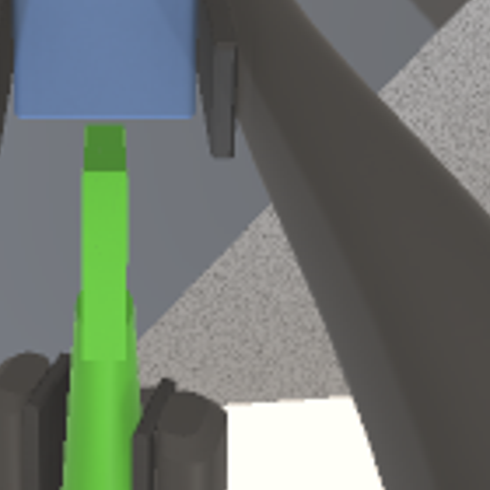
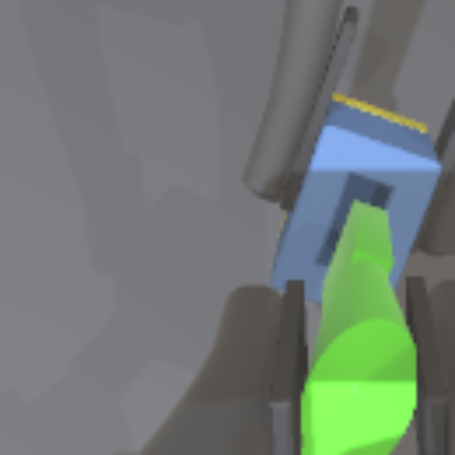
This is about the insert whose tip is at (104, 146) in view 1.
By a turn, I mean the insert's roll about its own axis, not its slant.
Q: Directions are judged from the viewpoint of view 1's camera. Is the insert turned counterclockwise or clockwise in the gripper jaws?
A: Counterclockwise
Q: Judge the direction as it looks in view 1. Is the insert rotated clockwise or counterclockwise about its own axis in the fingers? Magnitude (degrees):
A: Counterclockwise, 21°
